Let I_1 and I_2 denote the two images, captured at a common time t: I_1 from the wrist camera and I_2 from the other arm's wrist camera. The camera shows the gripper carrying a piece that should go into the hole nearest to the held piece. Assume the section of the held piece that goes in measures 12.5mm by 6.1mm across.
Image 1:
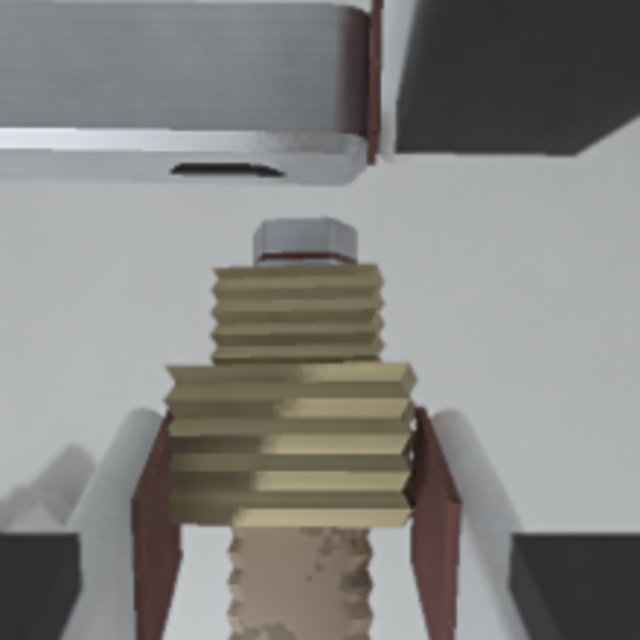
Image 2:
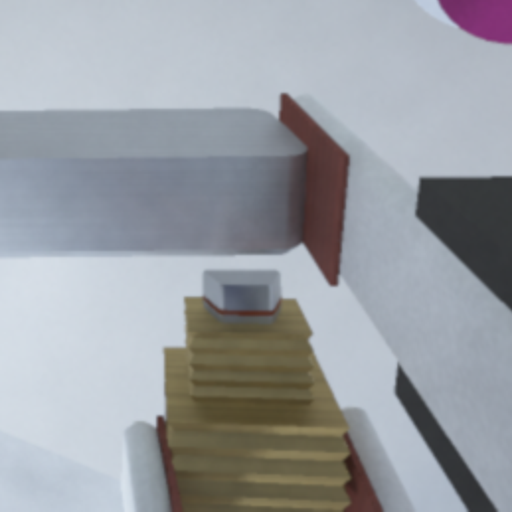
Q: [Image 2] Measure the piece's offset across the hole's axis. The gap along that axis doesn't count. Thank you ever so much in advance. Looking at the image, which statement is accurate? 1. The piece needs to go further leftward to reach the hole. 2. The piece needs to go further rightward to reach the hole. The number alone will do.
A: 1
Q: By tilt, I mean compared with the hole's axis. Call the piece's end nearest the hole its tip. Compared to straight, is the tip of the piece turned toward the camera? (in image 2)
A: No
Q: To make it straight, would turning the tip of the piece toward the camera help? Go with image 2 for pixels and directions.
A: Yes
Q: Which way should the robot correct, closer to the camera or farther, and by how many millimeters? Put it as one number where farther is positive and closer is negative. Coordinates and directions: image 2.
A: +2 mm
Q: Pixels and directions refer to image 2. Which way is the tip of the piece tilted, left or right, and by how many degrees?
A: Left, 3 degrees
